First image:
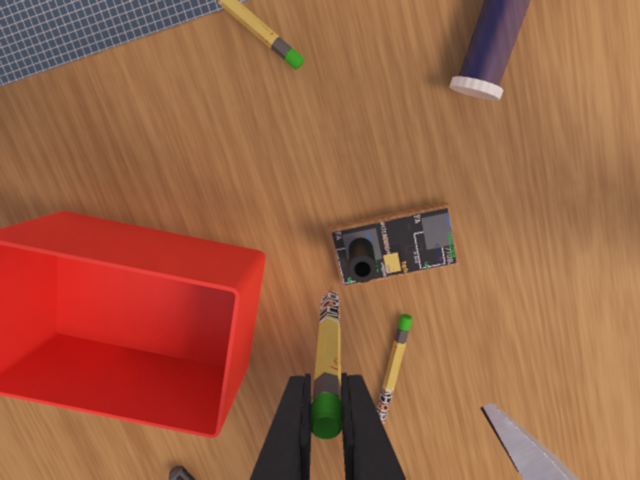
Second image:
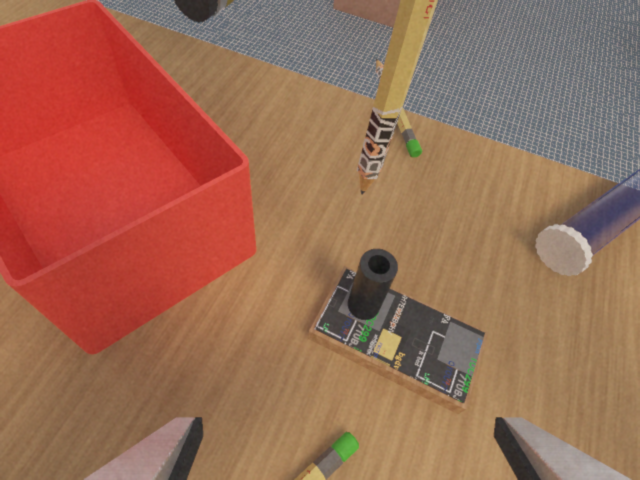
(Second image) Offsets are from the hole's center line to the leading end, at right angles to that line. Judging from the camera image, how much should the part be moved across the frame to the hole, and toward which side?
16.0 mm toward the right

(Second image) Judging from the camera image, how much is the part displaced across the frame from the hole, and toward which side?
16.0 mm toward the left

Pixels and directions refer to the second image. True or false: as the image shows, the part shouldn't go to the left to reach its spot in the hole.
True

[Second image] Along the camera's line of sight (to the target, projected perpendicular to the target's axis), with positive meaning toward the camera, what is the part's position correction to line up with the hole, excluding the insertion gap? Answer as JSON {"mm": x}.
{"mm": 7.6}

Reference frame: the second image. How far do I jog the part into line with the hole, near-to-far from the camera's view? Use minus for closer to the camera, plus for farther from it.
-7.6 mm

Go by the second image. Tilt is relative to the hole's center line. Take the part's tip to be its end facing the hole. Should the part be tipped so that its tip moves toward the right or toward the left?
Its tip should move toward the right.

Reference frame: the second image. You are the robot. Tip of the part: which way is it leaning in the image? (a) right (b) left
b

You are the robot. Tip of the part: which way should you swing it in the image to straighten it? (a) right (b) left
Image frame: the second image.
a
